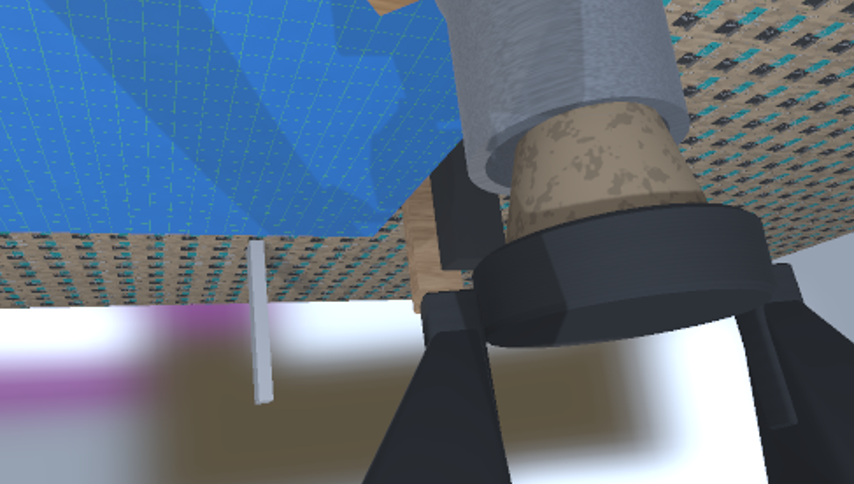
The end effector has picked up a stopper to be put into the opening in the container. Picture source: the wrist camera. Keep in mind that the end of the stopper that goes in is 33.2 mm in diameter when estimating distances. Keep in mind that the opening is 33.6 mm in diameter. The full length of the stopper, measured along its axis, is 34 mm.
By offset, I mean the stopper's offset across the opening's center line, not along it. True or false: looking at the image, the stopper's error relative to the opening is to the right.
True
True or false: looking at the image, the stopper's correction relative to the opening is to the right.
False
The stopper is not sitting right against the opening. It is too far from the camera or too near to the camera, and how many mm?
Too near to the camera, by 5.9 mm.
